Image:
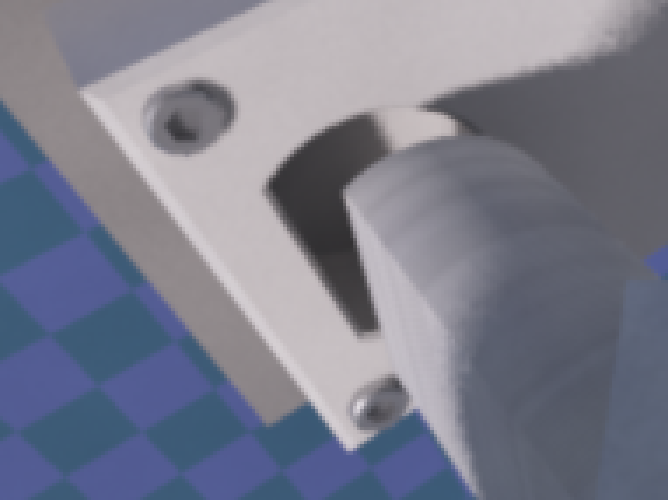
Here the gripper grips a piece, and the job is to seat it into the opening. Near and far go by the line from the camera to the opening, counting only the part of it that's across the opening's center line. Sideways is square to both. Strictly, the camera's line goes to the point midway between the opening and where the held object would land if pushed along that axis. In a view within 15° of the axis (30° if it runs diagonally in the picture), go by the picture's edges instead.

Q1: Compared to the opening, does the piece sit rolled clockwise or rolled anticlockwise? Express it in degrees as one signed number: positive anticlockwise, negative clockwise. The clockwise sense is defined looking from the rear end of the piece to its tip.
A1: -12

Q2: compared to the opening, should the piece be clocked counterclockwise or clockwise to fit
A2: counterclockwise

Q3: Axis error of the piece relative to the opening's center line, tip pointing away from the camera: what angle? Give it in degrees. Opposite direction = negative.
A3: +1

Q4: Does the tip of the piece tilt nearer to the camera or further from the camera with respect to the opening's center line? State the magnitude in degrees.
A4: 1° further

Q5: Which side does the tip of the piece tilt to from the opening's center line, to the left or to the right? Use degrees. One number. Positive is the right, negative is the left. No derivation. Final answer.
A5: +1

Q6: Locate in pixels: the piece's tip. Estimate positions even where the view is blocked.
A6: [439, 251]

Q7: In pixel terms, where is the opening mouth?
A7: [388, 228]

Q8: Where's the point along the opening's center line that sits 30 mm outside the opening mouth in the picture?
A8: [519, 393]

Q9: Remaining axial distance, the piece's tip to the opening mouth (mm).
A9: 8 mm

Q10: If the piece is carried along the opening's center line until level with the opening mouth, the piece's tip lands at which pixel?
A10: [409, 216]

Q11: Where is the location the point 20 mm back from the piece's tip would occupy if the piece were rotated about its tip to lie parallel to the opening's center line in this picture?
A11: [531, 361]
